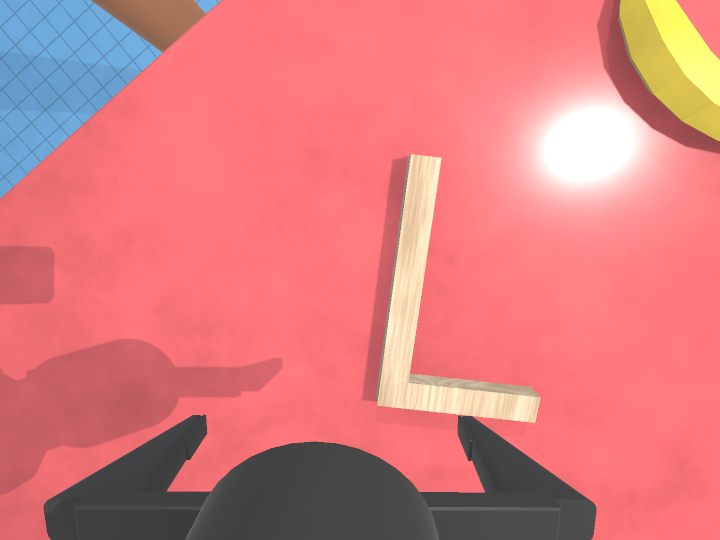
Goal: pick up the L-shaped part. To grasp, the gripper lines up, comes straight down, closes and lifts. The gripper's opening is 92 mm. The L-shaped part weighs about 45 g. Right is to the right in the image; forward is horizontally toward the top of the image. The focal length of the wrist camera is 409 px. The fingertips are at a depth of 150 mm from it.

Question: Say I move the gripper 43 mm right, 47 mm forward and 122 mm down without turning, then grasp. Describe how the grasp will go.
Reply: It's held firmly, and lifts cleanly.

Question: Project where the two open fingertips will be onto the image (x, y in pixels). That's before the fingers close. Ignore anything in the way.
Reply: (340, 252) and (483, 253)
